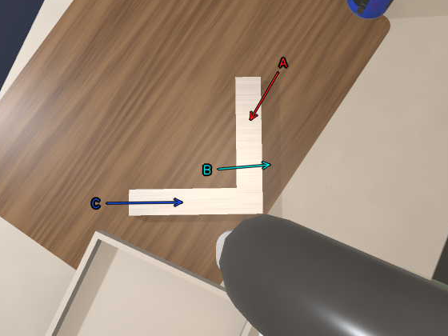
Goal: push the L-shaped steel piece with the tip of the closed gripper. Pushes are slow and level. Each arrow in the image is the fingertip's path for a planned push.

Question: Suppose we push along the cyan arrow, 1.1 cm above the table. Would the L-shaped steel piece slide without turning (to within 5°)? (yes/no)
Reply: yes
